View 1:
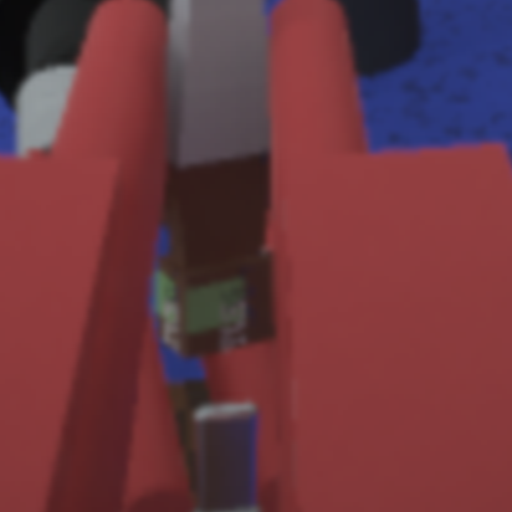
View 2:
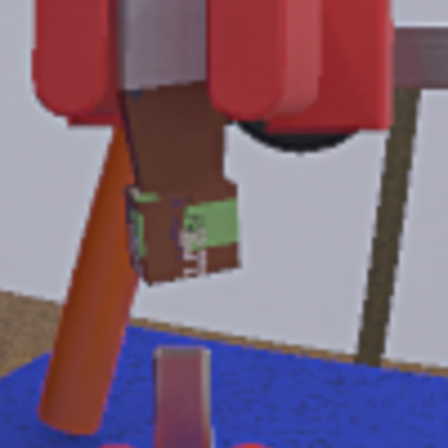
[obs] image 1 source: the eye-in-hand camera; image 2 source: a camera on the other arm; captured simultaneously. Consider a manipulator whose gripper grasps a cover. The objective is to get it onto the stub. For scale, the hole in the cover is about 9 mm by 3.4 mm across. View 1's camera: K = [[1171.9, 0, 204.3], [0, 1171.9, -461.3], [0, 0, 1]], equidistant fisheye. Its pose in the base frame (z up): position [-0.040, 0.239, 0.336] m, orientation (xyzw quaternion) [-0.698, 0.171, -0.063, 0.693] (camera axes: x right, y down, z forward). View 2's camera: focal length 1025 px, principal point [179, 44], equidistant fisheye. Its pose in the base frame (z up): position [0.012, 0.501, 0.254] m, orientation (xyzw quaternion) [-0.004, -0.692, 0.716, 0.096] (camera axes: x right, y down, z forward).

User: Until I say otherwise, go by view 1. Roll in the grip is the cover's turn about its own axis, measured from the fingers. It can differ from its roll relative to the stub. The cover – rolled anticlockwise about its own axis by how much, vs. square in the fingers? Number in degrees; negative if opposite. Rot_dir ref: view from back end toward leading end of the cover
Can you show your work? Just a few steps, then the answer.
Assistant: Across its leading end, its midline runs from [170, 349] to [264, 327]
Square in the fingers, that would run from [164, 337] to [272, 338]
So it's rolled about 32° anticlockwise
Final answer: +32
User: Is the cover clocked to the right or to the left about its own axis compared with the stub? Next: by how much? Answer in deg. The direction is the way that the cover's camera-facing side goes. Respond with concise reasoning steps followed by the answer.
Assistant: Across its leading end, its midline runs from [170, 349] to [264, 327]
Matched to the stub, that would run from [165, 341] to [271, 334]
So it's rolled about 20° to the right
Final answer: Right, 20°
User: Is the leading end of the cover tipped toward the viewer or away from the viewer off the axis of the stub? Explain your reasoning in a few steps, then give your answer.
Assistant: Leading end at [218, 338]
30 mm back along its center line: [218, 131]
If it were straight, that would be at [218, 152]
The difference has a component of 25.9 px away from the viewer
At about 3.87 px/mm, that's 25.9 / 3.87 = 6.7 mm
Its back end leans asin(6.7 / 30) = 13° that way, so its leading end points toward the viewer
Final answer: Toward
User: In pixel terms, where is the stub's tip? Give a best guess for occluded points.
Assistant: [227, 408]
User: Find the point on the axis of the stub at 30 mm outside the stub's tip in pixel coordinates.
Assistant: [227, 238]
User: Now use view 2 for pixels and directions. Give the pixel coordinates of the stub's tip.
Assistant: [180, 348]
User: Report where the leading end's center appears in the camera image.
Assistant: [185, 267]
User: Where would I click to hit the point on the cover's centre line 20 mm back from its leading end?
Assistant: [175, 131]
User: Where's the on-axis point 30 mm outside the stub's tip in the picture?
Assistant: [176, 141]
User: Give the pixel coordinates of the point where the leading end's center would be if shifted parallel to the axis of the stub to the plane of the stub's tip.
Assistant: [186, 351]
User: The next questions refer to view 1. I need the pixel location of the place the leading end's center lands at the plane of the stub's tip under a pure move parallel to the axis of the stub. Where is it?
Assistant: [218, 402]
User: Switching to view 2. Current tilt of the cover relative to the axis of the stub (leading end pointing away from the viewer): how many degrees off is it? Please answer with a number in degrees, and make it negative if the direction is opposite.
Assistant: +13
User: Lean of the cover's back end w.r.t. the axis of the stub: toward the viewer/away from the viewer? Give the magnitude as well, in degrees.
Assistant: Toward, 13°
